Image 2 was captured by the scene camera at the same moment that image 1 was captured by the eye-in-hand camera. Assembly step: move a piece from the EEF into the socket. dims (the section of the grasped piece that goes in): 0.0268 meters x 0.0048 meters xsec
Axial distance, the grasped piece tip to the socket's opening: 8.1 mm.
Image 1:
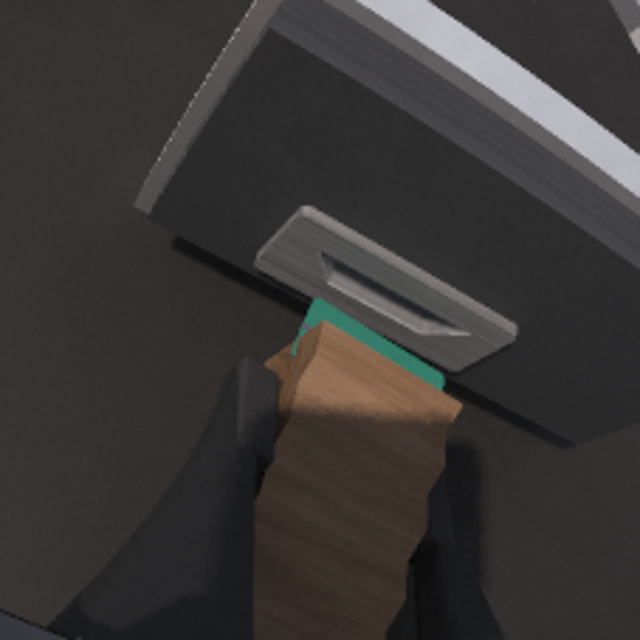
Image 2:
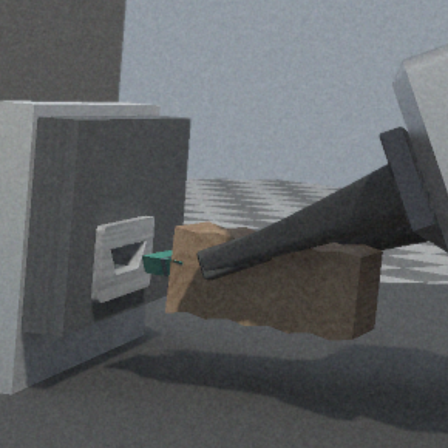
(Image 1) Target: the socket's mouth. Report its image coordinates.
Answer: (385, 301)
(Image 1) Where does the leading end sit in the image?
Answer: (375, 341)
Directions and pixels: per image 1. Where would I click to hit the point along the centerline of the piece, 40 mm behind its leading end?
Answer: (294, 564)
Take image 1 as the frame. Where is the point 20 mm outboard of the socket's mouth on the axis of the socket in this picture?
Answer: (359, 403)
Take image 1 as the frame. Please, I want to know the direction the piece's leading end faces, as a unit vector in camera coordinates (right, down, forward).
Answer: [0.28, -0.81, 0.52]
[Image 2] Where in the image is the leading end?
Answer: (157, 261)
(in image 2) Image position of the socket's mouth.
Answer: (128, 257)
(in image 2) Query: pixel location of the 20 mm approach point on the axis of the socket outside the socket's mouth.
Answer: (201, 265)
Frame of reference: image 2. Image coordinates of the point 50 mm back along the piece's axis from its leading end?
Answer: (341, 290)
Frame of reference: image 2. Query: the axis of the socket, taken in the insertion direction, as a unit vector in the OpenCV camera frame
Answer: [-0.96, -0.06, 0.27]
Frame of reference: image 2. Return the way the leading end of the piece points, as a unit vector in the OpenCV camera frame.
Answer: [-0.94, -0.09, 0.34]
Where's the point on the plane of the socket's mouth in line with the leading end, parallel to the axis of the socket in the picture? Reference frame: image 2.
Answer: (128, 257)
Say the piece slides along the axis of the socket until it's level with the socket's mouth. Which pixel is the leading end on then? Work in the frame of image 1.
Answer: (385, 301)
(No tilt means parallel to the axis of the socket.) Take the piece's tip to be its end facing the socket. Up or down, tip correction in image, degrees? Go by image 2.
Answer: Down 3°
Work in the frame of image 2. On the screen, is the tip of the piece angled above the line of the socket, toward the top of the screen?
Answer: Yes
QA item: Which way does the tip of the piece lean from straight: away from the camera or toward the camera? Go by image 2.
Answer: The tip leans 4° away from the camera.
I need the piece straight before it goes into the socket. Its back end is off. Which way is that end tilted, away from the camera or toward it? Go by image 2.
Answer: Toward the camera.
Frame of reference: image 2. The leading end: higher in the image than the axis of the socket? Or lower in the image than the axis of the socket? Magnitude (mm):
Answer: 0 mm
